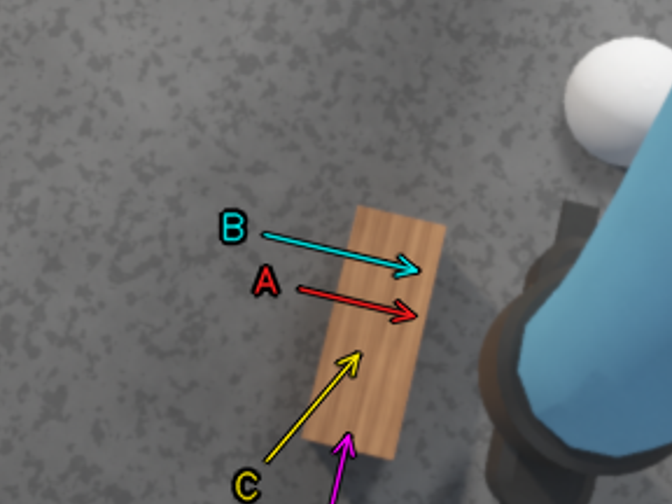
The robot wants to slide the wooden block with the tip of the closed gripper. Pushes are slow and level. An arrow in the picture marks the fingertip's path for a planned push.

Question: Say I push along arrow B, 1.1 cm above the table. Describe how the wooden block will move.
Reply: It slides, and turns clockwise by about 35° (seen from above).
